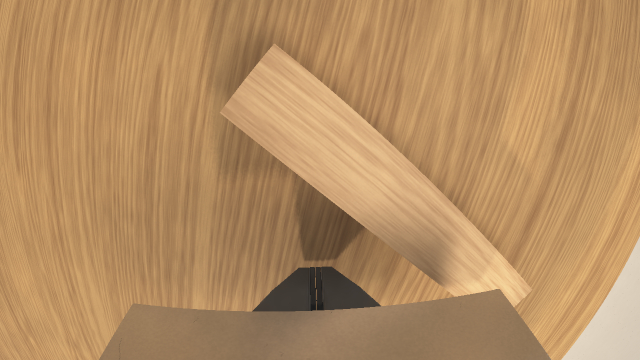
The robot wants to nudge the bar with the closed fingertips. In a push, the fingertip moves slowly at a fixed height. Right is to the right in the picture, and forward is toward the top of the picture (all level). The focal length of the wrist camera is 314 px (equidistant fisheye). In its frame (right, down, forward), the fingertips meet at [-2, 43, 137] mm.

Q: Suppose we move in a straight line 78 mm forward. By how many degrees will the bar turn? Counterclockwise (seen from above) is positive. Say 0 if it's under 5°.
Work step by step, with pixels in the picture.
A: The push goes from [315, 275] to [315, 96].
In the picture, it goes mostly up.
The center of mass is at [410, 208]. Projected to the push's height, it's at [403, 198].
The push's line passes left of the center of mass.
Pushing up, left of the center of mass, turns it clockwise.
Answer: -23
